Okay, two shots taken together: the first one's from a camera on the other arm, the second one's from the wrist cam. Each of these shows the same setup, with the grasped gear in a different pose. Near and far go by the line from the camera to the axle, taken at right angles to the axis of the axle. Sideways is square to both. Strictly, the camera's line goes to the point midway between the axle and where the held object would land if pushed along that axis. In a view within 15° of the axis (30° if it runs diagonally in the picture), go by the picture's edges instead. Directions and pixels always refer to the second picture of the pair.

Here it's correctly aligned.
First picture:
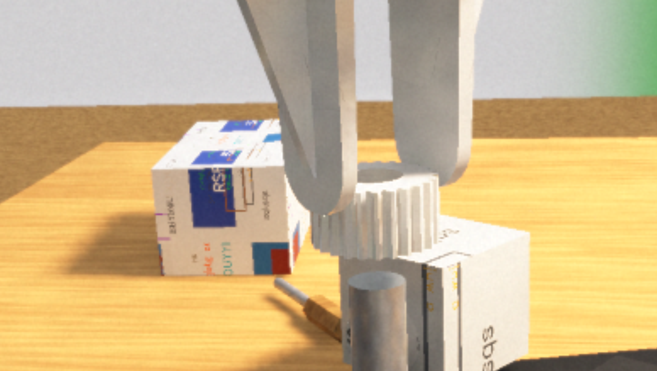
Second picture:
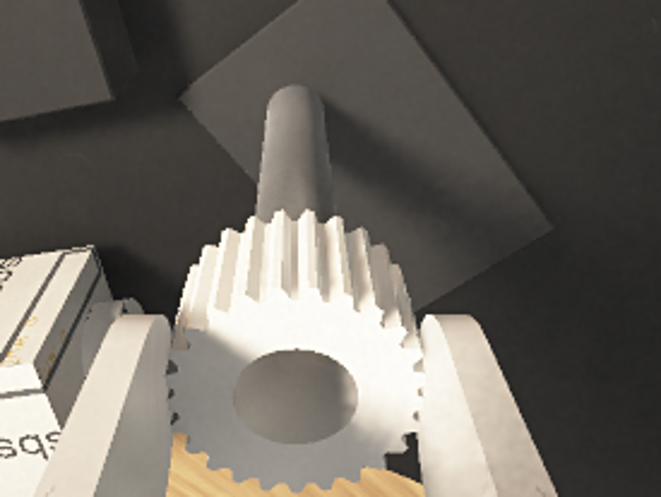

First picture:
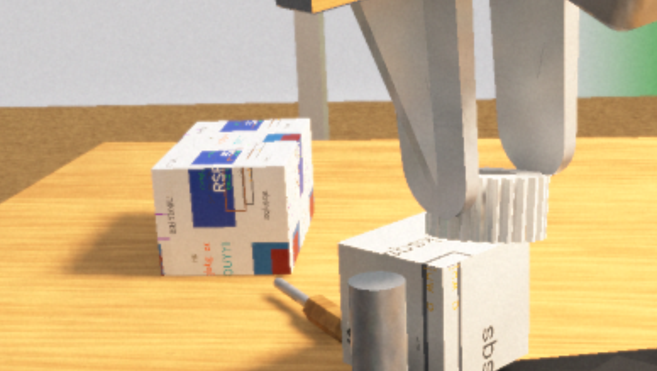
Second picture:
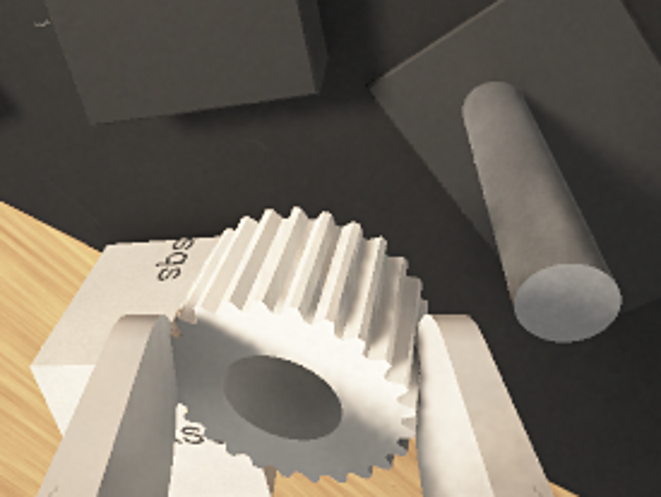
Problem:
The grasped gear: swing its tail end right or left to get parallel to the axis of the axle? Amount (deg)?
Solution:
Right, 9°

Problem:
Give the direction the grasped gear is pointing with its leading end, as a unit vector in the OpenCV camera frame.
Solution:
[0.26, -0.49, 0.83]

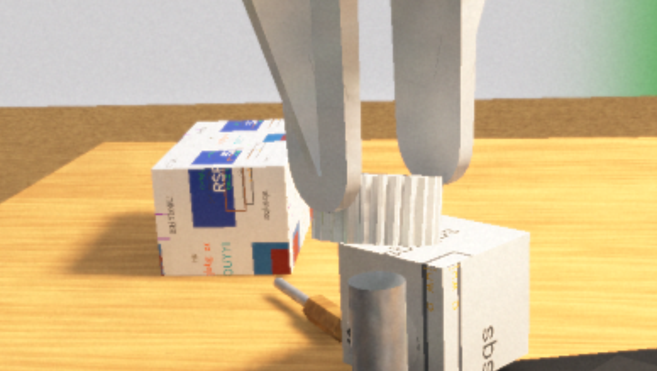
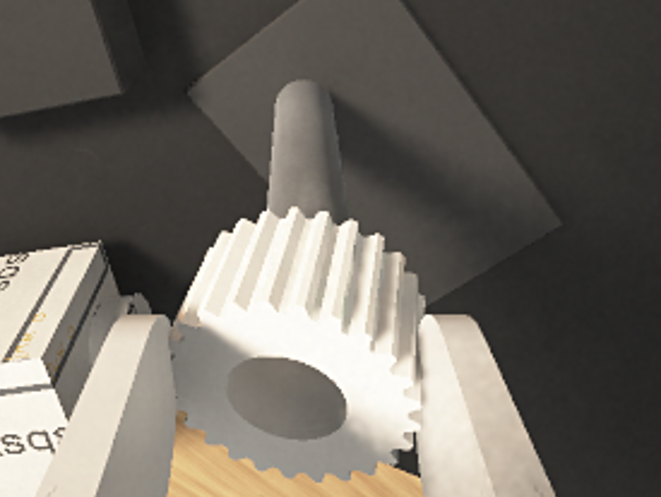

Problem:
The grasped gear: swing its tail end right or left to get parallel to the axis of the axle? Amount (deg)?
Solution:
Right, 12°

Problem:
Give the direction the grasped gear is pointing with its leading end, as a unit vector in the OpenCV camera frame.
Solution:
[0.20, -0.48, 0.85]

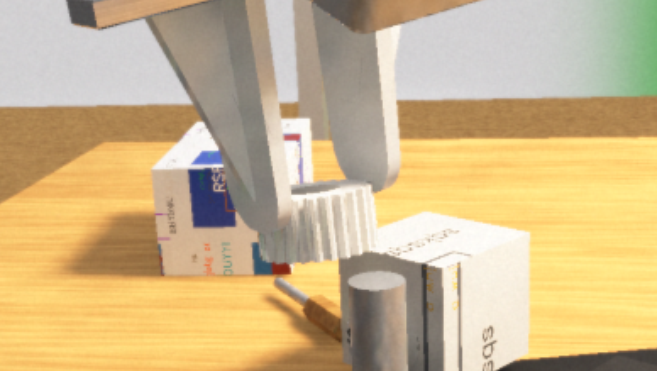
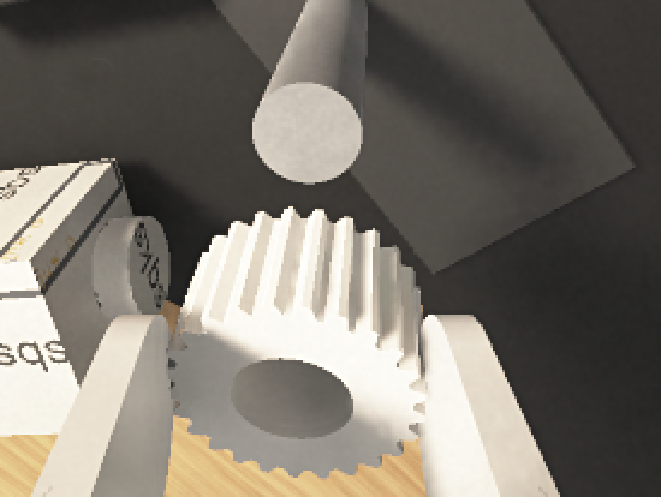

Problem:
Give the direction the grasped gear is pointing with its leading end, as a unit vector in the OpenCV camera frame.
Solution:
[0.12, -0.50, 0.86]

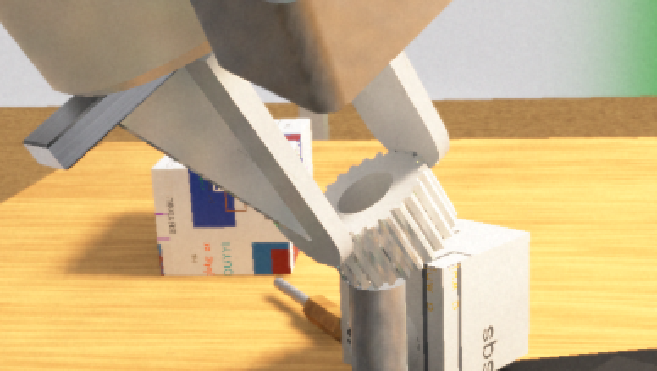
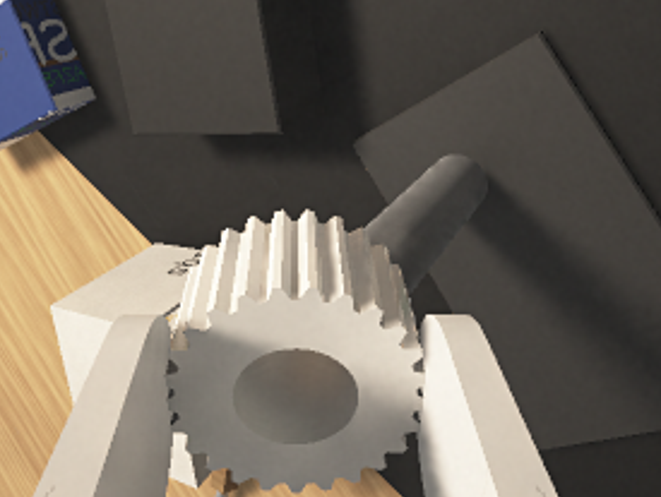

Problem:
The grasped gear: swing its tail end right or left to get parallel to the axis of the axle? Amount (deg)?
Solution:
Left, 28°

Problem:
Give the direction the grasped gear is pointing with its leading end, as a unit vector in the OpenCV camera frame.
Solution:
[0.00, -0.37, 0.93]

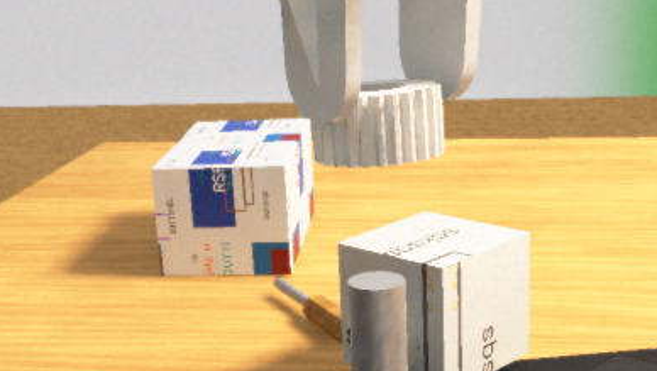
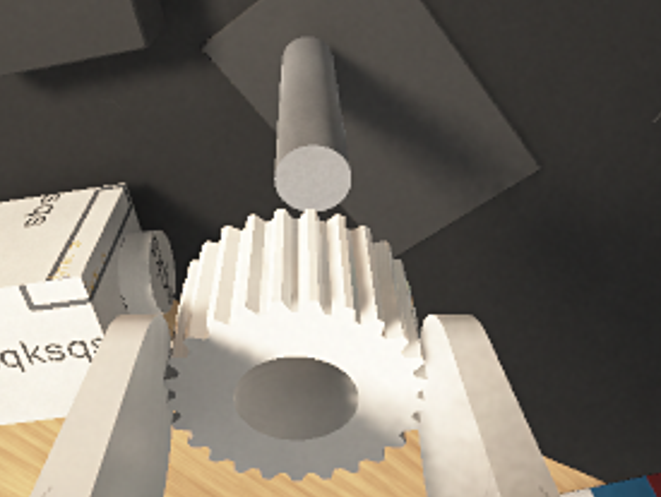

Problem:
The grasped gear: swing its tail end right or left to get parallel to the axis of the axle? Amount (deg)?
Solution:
0°

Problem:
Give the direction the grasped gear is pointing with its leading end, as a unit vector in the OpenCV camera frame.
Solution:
[0.00, -0.47, 0.88]
